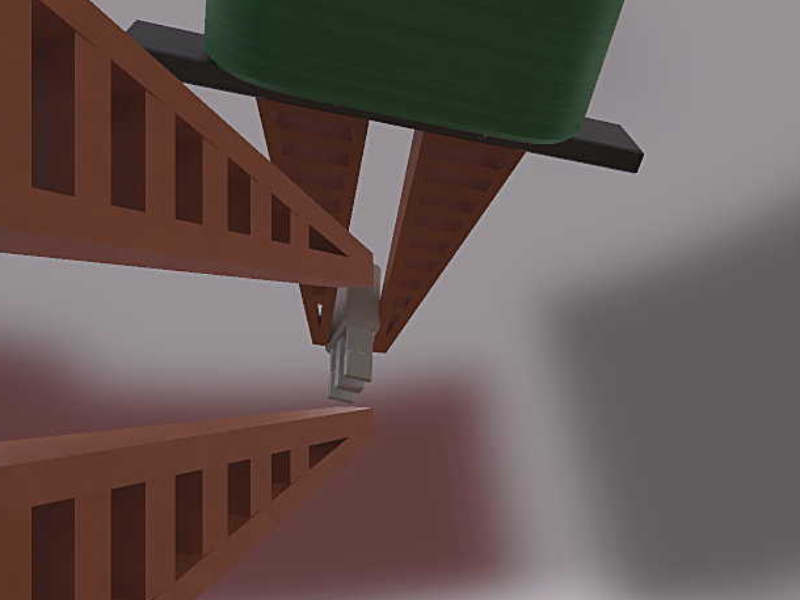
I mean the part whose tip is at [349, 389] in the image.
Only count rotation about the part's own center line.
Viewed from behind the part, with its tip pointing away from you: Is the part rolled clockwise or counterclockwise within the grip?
counterclockwise
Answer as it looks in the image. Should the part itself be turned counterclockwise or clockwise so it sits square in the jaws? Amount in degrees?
13° counterclockwise
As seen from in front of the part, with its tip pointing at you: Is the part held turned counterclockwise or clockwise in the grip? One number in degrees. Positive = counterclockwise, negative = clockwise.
-13
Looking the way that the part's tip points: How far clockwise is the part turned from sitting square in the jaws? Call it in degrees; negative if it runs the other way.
-13
